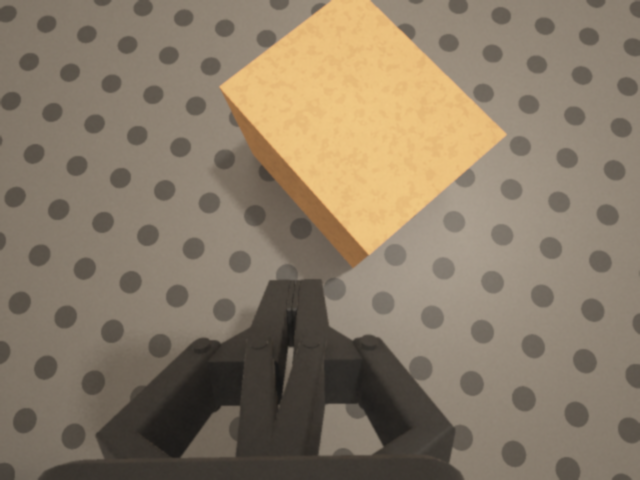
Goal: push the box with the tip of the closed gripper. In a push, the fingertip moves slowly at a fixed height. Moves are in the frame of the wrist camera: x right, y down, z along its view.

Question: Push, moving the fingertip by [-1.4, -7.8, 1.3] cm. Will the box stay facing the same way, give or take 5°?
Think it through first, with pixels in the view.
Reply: The push goes from [296, 297] to [264, 102].
In the view, it goes mostly up.
The center of mass is at [353, 146]. Projected to the push's height, it's at [359, 117].
The push's line passes left of the center of mass.
Pushing up, left of the center of mass, turns it clockwise.
Answer: No
